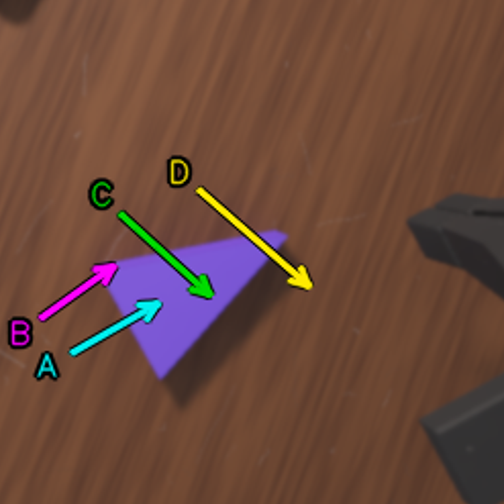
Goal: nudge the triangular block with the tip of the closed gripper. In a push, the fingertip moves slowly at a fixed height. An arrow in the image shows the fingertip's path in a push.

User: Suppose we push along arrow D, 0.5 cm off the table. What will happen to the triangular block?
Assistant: It slides, and turns clockwise by about 35° (seen from above).
